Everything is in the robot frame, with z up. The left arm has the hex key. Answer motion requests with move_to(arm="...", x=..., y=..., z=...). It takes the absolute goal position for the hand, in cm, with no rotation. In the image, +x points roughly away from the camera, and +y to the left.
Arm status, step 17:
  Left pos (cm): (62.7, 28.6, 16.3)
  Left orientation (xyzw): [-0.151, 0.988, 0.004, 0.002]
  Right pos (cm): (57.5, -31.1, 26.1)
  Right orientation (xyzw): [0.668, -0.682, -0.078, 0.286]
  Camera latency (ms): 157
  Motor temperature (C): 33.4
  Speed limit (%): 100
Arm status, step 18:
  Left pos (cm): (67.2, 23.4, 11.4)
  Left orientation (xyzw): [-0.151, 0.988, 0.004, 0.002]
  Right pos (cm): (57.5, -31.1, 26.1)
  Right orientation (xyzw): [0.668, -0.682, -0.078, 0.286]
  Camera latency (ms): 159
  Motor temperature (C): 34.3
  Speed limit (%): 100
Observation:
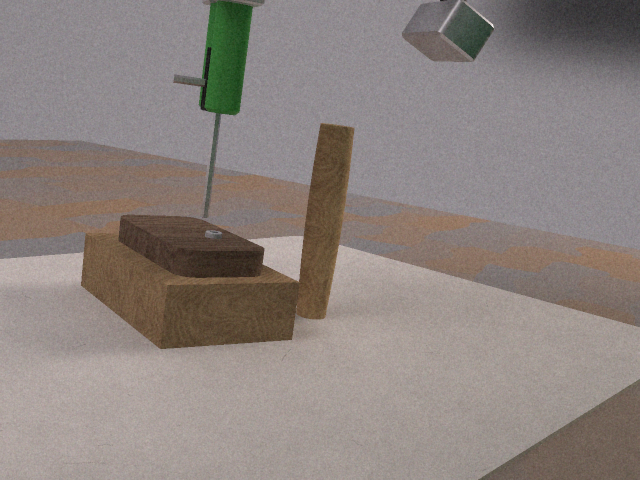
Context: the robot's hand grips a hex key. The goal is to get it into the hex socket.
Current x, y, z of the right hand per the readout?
(57.5, -31.1, 26.1)

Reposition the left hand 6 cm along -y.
move_to(arm="left", x=67.2, y=17.4, z=11.4)
